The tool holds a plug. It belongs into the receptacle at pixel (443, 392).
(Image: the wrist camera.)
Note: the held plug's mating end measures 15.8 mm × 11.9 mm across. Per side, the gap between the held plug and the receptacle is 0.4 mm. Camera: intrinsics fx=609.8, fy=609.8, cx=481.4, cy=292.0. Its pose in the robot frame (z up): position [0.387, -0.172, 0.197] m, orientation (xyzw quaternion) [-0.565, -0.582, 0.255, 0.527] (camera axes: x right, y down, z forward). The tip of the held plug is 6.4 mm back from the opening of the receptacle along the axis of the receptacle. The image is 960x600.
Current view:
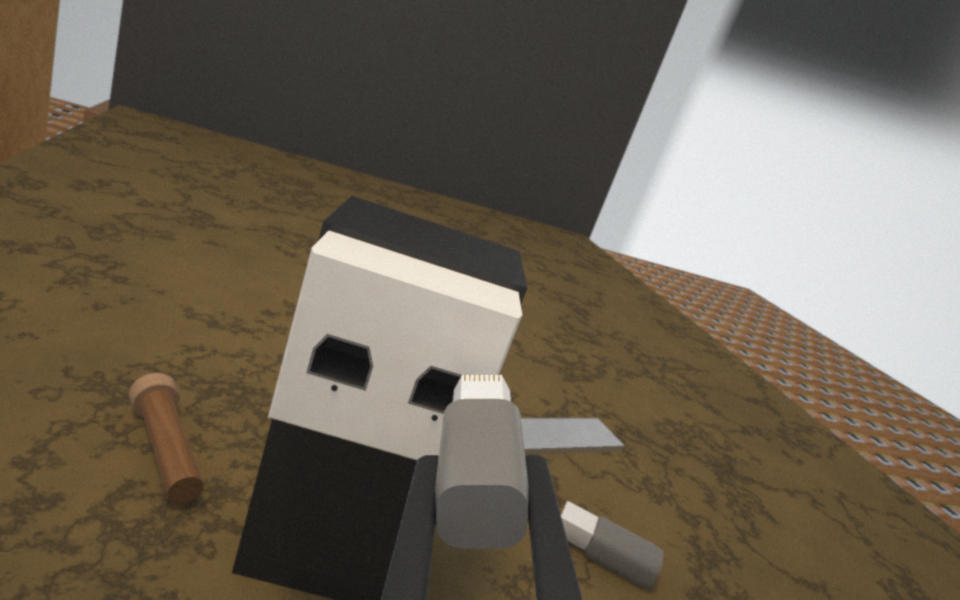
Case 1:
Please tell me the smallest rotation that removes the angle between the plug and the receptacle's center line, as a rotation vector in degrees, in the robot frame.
[0, 0, 0]

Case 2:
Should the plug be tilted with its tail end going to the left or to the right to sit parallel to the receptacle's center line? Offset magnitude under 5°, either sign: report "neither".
neither

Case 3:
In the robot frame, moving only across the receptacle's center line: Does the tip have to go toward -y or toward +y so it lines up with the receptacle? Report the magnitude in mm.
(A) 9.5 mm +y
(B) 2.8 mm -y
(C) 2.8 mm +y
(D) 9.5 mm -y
D

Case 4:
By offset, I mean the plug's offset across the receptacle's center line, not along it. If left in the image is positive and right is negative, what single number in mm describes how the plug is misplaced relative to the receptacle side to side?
-11.1 mm

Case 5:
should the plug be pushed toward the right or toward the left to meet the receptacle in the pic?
toward the left

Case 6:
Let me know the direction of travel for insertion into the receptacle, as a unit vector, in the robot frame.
[-0.98, 0.20, 0.00]

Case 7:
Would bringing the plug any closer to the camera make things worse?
Yes

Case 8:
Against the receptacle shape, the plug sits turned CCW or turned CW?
CCW

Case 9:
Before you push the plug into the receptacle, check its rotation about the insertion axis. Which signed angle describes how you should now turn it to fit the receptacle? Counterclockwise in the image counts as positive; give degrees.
-19°

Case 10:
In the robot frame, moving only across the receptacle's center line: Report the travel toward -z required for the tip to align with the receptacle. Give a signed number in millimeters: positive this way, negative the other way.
+6.6
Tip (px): (481, 393)
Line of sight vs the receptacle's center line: 29°
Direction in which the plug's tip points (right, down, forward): [0.00, -0.33, 0.94]
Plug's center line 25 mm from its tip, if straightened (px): (481, 443)
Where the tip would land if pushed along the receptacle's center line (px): (481, 382)
